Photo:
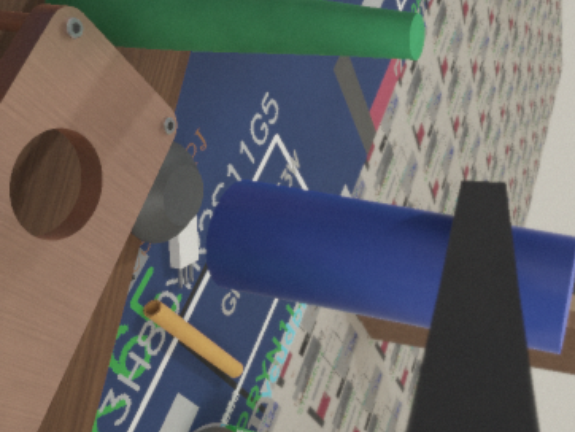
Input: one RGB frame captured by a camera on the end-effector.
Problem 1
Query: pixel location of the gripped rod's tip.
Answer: (238, 233)

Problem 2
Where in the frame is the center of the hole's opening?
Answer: (59, 184)

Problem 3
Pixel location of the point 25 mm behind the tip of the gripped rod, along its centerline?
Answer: (334, 251)

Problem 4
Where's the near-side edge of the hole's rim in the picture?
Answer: (10, 176)

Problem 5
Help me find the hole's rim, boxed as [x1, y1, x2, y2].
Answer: [9, 128, 102, 240]

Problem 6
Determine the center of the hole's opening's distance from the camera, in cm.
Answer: 20.9 cm

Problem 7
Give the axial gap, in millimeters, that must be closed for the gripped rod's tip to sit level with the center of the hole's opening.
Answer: 48.8 mm

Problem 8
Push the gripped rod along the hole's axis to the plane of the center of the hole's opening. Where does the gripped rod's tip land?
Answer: (65, 207)

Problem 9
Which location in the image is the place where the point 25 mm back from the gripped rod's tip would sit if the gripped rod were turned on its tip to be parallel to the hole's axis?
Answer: (333, 248)

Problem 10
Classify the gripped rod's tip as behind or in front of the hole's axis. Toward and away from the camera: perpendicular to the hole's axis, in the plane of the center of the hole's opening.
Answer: Behind

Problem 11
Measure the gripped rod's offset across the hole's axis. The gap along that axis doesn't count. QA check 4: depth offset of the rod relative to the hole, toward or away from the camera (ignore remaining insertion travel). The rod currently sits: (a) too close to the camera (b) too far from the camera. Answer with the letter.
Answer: b

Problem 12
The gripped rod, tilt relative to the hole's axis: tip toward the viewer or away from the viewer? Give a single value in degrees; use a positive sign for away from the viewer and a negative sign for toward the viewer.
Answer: -2

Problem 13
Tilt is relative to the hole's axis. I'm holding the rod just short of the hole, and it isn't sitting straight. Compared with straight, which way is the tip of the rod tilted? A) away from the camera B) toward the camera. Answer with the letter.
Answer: B

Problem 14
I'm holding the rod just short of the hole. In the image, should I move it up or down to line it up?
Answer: up

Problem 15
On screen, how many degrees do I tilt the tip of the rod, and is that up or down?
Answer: 2°, down

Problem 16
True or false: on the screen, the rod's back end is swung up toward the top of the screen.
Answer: False
